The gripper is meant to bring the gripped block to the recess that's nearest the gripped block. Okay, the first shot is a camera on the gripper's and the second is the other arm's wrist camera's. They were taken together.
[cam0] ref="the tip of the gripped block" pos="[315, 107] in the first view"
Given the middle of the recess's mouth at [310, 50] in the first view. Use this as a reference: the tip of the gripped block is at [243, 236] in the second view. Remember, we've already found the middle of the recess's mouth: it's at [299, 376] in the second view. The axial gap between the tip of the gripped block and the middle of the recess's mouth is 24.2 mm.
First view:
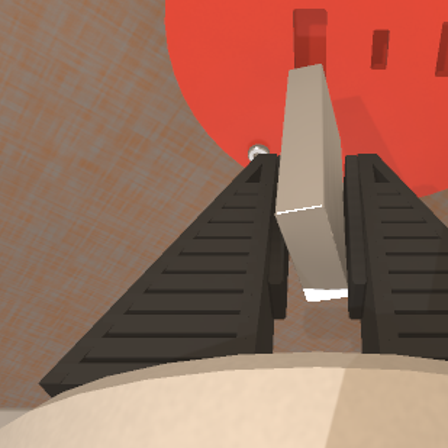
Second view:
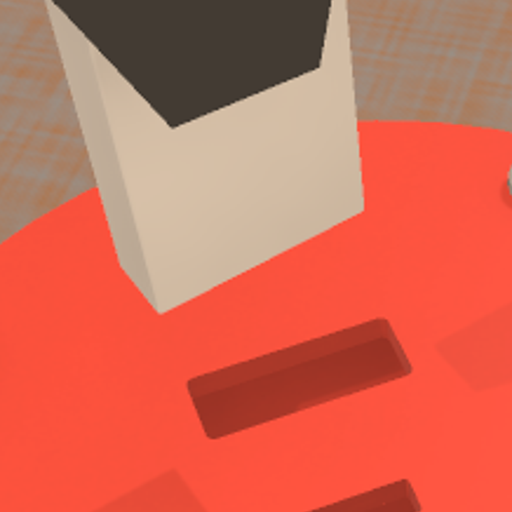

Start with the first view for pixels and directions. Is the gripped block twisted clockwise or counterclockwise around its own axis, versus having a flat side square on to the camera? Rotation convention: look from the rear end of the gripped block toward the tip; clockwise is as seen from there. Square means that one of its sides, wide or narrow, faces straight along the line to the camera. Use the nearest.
Counterclockwise
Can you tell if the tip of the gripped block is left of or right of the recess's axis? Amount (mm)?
Right, 1.7 mm
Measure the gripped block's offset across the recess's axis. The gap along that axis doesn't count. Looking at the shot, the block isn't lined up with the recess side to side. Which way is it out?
Right
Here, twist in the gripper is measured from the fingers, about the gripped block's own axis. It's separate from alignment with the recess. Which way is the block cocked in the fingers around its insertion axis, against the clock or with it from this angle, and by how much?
Against the clock, 13°
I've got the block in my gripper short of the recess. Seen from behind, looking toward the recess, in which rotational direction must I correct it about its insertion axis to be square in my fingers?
Clockwise
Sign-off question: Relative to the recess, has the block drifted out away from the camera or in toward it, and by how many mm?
Out away from the camera, 3.5 mm
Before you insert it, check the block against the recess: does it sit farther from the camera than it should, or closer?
Farther
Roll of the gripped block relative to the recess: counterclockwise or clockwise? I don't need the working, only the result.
Counterclockwise
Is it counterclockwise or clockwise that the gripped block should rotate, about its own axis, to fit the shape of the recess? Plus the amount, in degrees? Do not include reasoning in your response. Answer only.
Clockwise, 13°
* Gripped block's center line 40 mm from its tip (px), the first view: [315, 225]
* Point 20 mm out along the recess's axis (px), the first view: [309, 85]
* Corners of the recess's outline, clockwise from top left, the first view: [292, 8], [326, 8], [325, 87], [294, 87]
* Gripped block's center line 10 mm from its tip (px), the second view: [229, 156]
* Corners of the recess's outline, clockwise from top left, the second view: [184, 380], [385, 315], [415, 372], [208, 441]
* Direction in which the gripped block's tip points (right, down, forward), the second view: [0.03, 0.57, 0.82]
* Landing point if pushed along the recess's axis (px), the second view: [273, 397]
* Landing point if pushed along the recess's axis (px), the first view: [316, 61]
